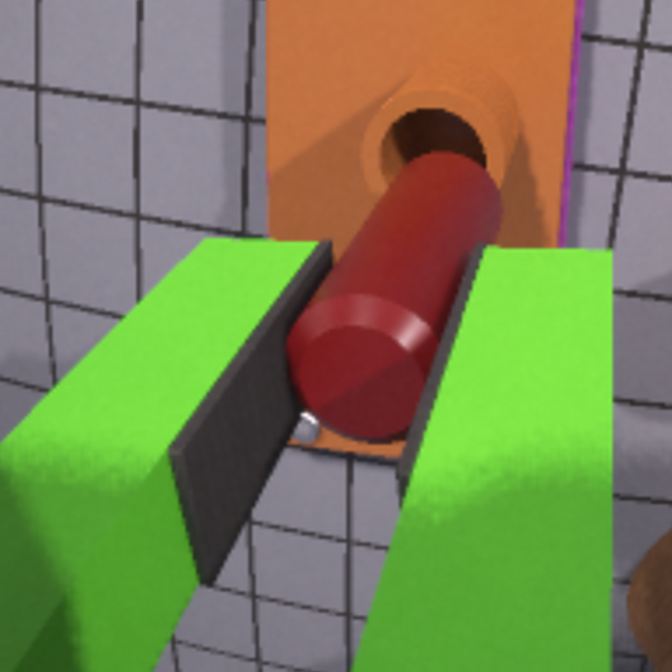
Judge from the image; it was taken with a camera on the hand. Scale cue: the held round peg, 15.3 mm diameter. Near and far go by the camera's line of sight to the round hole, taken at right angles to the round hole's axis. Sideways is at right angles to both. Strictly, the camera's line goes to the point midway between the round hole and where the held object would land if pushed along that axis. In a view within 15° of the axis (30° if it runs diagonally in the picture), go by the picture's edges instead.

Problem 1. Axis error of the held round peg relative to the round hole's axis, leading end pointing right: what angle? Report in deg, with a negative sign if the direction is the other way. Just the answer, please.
0

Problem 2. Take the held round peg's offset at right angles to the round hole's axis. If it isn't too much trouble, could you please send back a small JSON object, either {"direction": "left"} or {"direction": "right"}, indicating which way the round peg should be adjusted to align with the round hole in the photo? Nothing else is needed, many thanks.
{"direction": "left"}

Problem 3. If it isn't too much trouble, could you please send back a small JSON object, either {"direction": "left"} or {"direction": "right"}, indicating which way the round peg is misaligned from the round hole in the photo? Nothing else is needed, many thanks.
{"direction": "right"}

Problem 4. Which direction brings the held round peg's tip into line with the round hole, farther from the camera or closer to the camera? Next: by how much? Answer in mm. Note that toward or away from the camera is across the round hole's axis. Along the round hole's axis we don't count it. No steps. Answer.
0 mm

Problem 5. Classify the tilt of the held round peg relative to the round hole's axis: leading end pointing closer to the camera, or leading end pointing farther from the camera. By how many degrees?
0°
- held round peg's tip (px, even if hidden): x=447, y=203
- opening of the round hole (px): x=432, y=161
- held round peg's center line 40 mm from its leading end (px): x=380, y=341
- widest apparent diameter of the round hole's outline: 109 px
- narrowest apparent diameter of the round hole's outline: 102 px
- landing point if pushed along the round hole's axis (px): x=459, y=178
